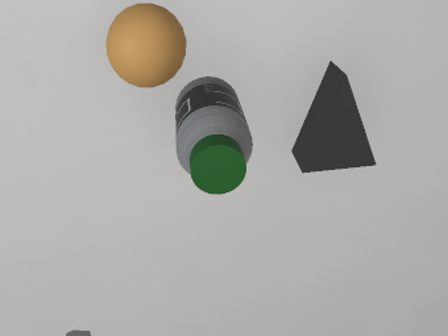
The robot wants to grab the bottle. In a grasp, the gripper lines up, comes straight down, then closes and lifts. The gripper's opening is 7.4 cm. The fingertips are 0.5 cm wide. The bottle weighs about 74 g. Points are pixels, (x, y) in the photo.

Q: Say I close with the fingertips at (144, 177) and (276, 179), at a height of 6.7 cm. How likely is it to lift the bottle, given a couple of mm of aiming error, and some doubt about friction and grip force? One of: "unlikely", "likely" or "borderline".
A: unlikely
